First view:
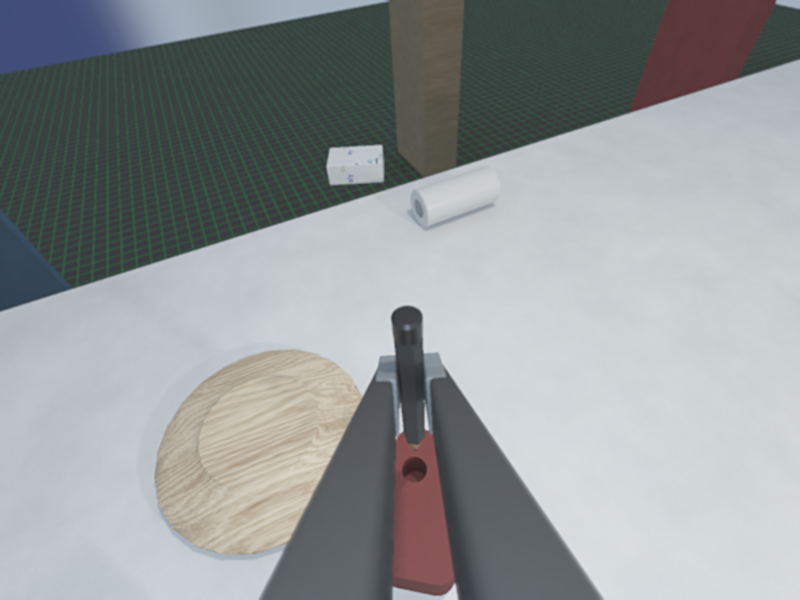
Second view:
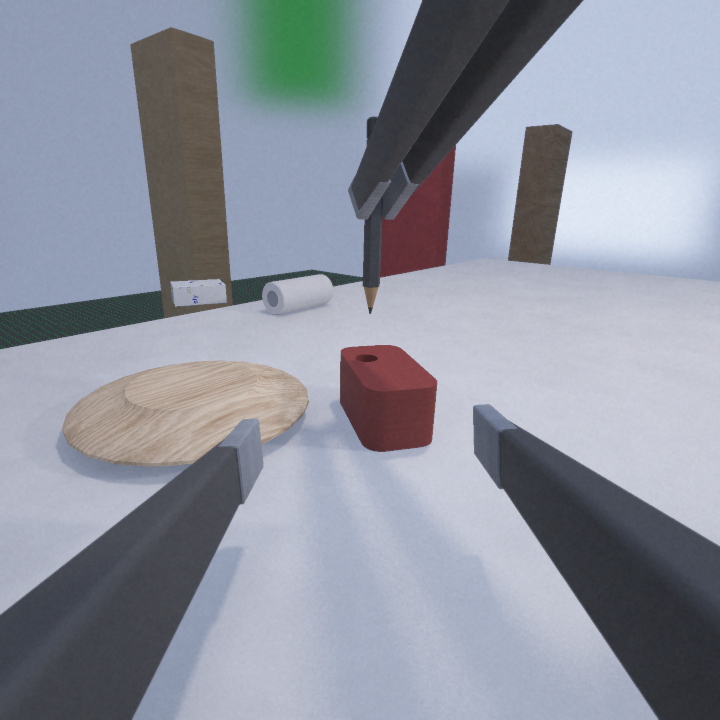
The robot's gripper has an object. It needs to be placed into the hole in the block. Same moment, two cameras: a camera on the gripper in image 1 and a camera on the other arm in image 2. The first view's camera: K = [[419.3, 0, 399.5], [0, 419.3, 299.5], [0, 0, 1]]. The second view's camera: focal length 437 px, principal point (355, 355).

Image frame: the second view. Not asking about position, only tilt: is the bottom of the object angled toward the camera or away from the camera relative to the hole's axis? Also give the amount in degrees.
0°
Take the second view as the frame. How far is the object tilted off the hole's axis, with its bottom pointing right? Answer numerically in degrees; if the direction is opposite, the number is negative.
0
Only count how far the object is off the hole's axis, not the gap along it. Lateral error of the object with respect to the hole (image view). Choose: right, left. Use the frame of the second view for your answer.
Right
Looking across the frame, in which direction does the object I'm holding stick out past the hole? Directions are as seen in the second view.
To the right.
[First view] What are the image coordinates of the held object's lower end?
(415, 449)
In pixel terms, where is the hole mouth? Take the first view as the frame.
(414, 469)
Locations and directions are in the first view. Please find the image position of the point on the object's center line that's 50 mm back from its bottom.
(411, 392)
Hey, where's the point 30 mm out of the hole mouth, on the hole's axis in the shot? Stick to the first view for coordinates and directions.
(412, 443)
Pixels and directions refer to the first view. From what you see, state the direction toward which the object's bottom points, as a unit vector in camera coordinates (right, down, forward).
[0.05, 0.67, 0.74]
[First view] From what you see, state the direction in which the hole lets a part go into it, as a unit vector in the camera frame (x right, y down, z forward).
[0.05, 0.67, 0.74]
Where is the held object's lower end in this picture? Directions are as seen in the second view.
(370, 313)
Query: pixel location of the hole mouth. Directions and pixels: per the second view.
(366, 358)
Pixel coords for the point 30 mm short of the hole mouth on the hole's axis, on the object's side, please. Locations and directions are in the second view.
(368, 304)
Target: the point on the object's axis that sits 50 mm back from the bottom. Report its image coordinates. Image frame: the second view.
(373, 215)
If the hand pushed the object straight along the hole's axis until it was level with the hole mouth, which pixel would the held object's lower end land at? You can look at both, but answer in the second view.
(368, 358)
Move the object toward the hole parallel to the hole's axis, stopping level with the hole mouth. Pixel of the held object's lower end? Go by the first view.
(416, 470)
